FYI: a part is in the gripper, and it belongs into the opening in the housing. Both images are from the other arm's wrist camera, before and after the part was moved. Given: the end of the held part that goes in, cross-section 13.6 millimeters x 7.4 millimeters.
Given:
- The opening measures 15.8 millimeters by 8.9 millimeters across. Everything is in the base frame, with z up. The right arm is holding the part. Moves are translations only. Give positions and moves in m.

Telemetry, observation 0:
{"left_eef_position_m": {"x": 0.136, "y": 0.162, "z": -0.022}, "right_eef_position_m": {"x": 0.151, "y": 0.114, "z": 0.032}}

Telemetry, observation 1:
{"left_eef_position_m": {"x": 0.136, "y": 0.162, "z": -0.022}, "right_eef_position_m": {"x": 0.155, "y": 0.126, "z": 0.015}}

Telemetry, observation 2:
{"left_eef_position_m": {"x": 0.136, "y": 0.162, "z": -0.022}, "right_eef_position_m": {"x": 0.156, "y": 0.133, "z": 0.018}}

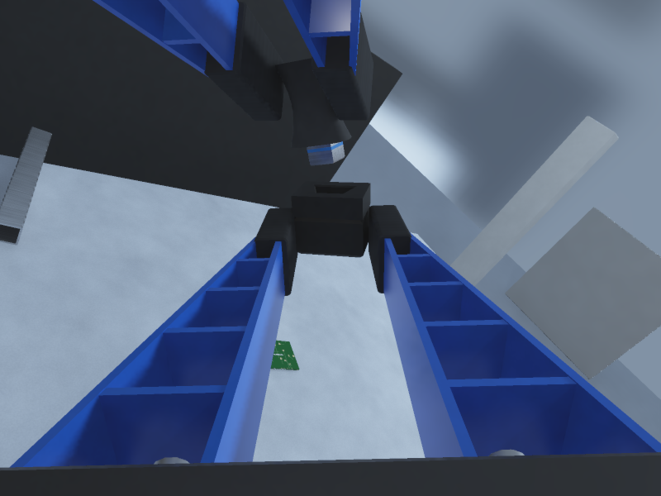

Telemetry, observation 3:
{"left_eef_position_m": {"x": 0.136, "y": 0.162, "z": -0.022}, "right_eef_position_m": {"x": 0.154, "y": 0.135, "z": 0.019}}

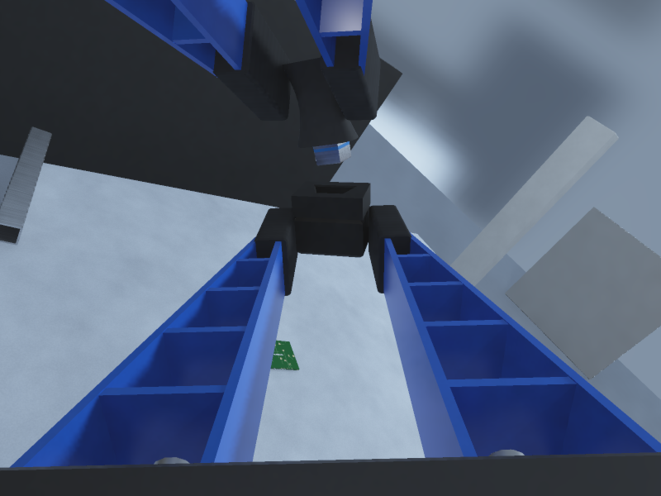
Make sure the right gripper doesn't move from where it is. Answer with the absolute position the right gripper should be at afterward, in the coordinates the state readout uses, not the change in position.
{"x": 0.154, "y": 0.135, "z": 0.019}
